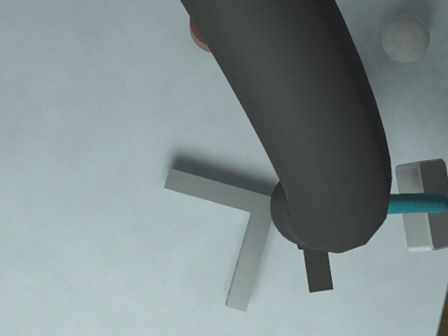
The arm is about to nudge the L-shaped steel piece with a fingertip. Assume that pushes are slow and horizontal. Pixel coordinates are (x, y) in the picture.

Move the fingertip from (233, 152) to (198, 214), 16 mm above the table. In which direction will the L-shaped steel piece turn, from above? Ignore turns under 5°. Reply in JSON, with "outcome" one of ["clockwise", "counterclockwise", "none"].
{"outcome": "counterclockwise"}
